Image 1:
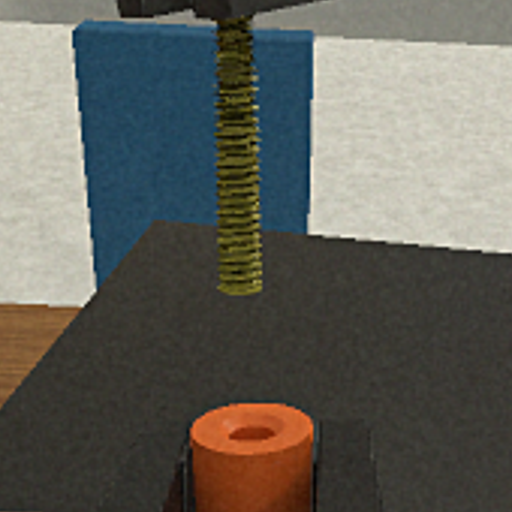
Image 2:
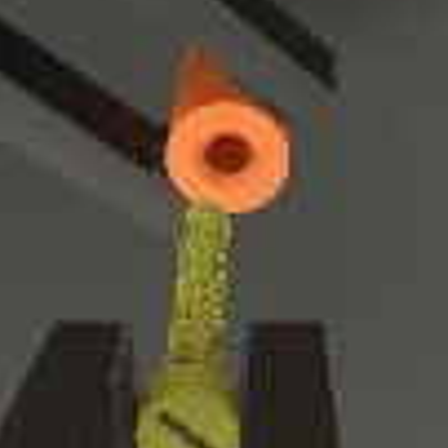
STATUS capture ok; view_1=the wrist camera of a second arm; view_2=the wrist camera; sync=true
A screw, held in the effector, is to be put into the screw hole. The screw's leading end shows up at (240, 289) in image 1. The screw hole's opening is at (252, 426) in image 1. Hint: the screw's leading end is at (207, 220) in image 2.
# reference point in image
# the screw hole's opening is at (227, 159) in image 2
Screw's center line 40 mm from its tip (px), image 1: (234, 56)
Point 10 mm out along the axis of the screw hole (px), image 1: (250, 378)
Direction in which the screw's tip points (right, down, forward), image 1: [-0.01, 0.96, 0.27]
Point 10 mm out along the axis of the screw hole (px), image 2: (224, 184)
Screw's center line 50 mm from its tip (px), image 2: (189, 409)
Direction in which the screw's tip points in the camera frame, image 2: [-0.05, -0.52, 0.85]
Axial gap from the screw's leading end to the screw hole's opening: 28.1 mm
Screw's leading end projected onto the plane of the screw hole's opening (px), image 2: (217, 146)
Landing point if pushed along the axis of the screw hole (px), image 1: (246, 433)
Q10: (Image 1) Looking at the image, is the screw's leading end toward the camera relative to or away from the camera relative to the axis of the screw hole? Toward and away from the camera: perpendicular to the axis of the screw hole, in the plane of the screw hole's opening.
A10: Toward
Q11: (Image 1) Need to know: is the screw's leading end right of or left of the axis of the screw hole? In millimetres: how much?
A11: Left, 1.2 mm
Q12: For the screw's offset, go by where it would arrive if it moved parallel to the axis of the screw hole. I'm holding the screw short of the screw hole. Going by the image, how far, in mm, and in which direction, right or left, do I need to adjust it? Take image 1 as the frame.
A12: 1.2 mm, right
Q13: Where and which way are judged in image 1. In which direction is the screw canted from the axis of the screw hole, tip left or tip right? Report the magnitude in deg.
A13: Left, 1°
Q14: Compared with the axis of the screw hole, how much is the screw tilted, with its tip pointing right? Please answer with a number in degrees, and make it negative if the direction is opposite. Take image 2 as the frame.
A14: -1
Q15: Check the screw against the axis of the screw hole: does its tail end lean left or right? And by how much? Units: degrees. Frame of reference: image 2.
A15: Right, 1°
